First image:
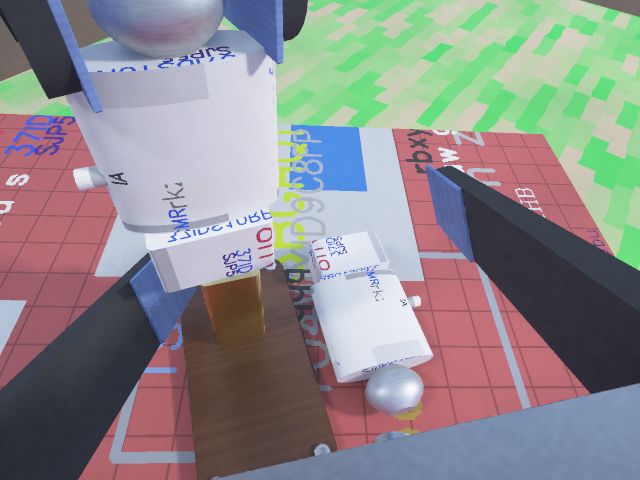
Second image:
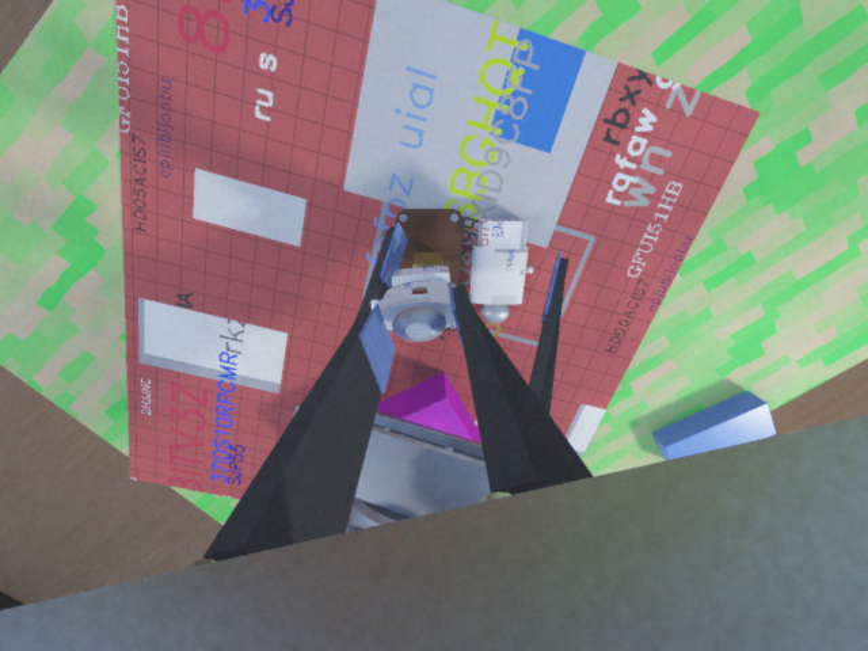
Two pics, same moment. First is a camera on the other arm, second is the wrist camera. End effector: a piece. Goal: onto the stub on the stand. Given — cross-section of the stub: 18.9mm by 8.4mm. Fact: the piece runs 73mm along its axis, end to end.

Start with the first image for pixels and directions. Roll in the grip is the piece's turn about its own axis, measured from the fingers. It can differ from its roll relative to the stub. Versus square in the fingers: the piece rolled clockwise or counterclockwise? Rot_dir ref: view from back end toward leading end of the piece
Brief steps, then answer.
Across its leading end, its midline runs from [160, 266] to [266, 240]
Square in the fingers, that would run from [163, 275] to [262, 232]
So it's rolled about 12° clockwise
Final answer: Clockwise
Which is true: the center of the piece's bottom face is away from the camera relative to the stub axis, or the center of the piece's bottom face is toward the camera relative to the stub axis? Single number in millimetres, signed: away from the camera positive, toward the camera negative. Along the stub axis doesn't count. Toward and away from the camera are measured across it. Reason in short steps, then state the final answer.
The first image: leading end at [215, 252], stub at [229, 270]
The second image: leading end at [422, 284], stub at [427, 271]
Let g be the gap along the axis, d the offset away from the first image's camera, and s the offset to the right in the first image
s ≈ -3.0 mm
In the first image it looks 5.6 mm out along the axis: 0.59 g + 0.81 d + 0.02 s = 5.6
In the second image it looks 7.6 mm out along the axis: 0.22 g - 0.98 d - 0.03 s = 7.6
Solving: g = 15.4 mm, d = -4.2 mm
Final answer: -4.2
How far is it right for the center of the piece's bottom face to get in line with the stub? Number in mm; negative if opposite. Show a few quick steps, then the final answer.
Leading end at [215, 252], stub at [229, 270]
Gap along the axis ≈ 15.4 mm
Pushed straight on, it lands at [221, 283]
Its miss has a component of 9.7 px left
Scale that way ≈ 3.27 px/mm
Offset = 9.7 / 3.27 = 3.0 mm
Final answer: 3.0
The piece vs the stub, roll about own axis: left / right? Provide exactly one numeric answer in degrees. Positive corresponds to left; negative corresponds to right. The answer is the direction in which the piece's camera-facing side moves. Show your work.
Across its leading end, its midline runs from [160, 266] to [266, 240]
Matched to the stub, that would run from [159, 263] to [267, 242]
So it's rolled about 4° right
Final answer: -4
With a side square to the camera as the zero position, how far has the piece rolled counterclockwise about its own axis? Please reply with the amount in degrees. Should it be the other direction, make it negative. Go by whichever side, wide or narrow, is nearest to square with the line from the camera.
2
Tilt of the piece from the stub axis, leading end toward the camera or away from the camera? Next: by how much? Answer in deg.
Toward, 1°
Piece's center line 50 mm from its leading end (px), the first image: [178, 89]
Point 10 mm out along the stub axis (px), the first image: [225, 251]
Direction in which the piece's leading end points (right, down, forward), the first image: [-0.05, 0.65, 0.76]
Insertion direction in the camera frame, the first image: [-0.06, 0.63, 0.77]
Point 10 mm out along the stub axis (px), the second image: [427, 274]
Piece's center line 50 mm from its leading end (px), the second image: [420, 311]
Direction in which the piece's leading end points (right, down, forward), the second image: [-0.01, -0.34, 0.94]
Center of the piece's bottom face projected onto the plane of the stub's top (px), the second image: [423, 278]
